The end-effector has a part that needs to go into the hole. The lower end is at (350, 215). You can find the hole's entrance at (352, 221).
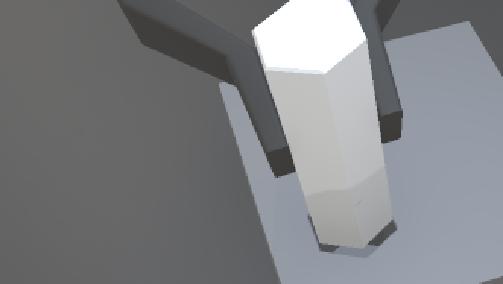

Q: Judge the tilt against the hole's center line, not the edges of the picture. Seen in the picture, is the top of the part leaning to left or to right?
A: left

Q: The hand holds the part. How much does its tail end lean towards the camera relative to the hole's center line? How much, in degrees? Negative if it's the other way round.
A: +1.3

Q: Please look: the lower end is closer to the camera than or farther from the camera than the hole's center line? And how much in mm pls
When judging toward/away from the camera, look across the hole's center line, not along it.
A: closer, 0.4 mm

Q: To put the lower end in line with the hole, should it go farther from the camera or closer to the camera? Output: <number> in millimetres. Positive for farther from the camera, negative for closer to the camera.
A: +0.4

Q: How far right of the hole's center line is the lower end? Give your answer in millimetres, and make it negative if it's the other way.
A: -0.3

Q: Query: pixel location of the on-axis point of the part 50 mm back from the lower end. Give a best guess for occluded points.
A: (314, 64)

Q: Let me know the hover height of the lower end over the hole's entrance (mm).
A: 3.2 mm

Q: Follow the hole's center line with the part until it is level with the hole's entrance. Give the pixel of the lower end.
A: (351, 223)
